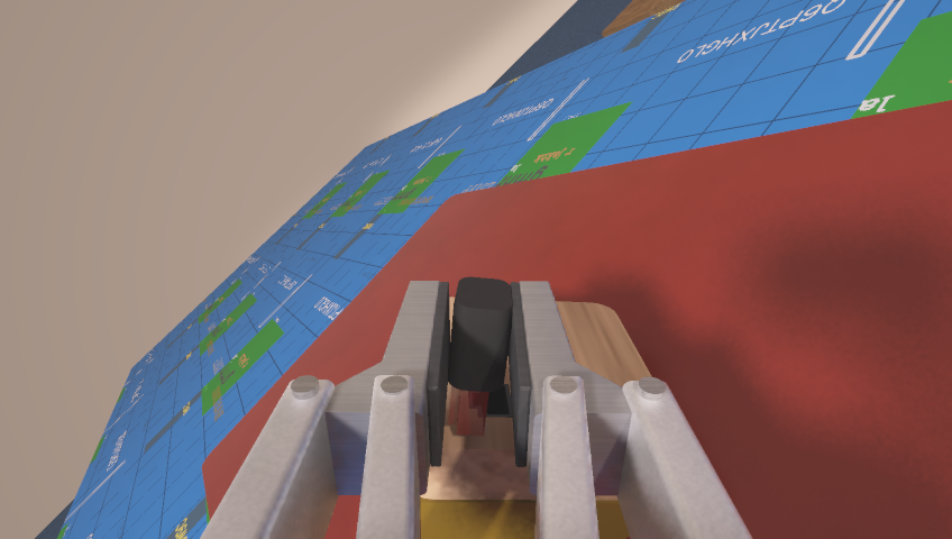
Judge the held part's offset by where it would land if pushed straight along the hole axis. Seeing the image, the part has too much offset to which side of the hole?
The left

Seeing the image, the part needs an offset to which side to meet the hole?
The right

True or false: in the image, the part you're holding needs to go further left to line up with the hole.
False

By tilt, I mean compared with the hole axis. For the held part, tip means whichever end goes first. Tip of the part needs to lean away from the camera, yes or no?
No

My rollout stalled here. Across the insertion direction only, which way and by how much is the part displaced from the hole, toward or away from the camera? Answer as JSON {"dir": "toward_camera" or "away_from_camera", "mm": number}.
{"dir": "toward_camera", "mm": 13}

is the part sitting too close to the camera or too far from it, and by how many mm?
too close to the camera, 13 mm
